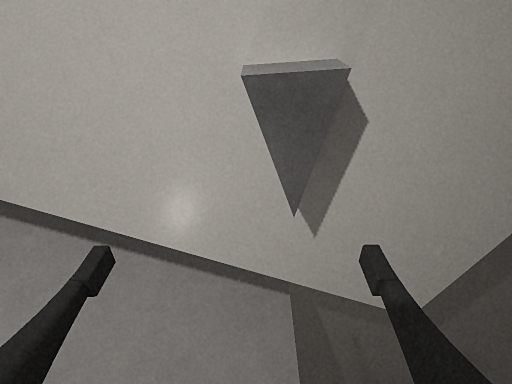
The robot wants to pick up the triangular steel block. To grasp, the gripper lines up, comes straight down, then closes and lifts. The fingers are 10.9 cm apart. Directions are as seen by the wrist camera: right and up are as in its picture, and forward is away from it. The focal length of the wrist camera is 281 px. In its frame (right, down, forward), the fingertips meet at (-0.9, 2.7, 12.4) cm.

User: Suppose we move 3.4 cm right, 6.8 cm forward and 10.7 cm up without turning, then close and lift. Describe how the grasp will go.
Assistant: It swings in the fingers, since they grip too far from its center of mass.

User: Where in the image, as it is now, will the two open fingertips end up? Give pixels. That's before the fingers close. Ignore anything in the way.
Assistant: (213, 75) and (373, 74)

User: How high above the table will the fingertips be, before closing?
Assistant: 2.4 cm

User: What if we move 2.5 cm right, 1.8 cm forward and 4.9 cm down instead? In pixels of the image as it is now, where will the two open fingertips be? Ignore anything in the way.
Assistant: (181, 342) and (397, 342)

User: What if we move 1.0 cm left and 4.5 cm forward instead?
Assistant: (135, 237) and (316, 236)
